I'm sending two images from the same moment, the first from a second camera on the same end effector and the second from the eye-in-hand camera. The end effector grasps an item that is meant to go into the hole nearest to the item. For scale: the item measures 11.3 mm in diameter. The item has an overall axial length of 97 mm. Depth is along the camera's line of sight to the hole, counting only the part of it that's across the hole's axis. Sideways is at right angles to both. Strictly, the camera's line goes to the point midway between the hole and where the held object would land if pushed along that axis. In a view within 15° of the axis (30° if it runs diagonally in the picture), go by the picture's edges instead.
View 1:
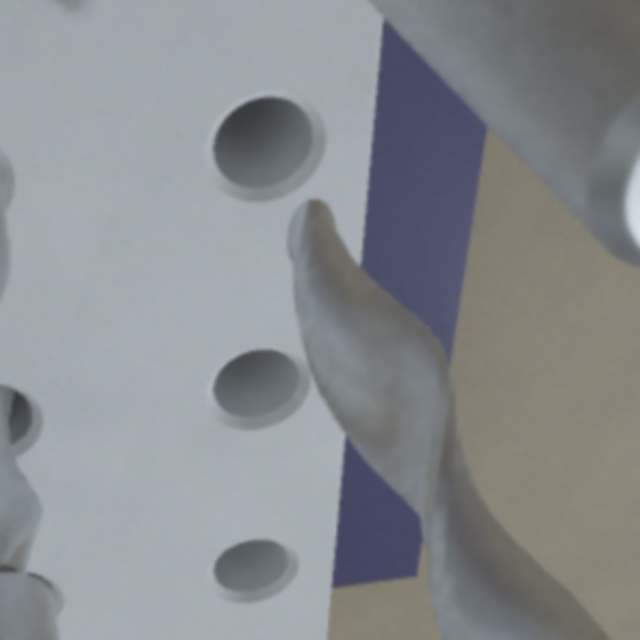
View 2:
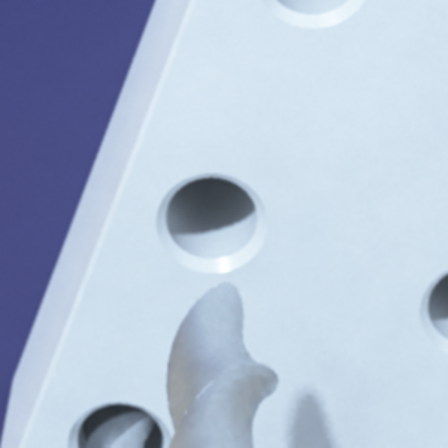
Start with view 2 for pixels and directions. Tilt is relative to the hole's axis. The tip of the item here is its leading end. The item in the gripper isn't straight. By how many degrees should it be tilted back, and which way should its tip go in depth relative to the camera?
16°, tip toward the camera
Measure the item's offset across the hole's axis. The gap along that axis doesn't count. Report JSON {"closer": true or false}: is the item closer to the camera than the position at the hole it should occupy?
{"closer": false}
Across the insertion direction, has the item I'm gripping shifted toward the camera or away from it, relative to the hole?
It has shifted away from the camera.
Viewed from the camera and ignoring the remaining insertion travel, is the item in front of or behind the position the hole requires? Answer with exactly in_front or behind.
behind
